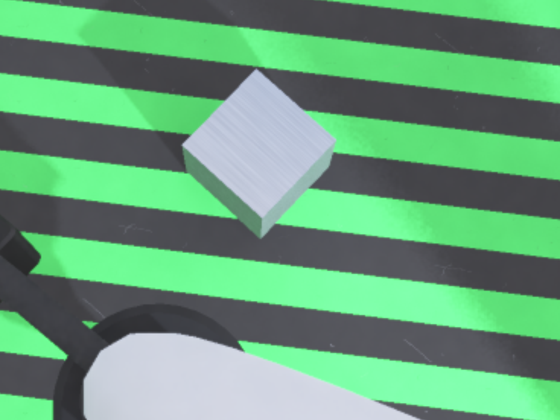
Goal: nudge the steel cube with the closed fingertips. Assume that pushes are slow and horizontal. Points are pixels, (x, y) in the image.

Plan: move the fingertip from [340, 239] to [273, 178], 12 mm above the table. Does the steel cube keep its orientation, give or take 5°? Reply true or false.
true
